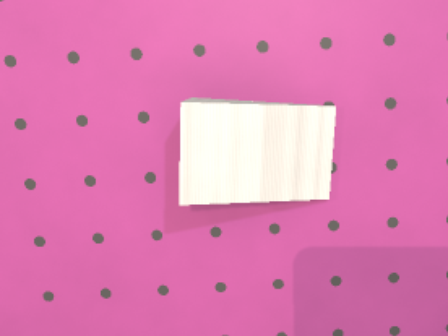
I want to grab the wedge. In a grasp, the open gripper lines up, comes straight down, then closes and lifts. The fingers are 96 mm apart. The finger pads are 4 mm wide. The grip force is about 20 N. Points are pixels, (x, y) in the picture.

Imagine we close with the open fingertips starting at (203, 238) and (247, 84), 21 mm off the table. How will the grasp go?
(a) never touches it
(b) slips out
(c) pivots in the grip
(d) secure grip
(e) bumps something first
d
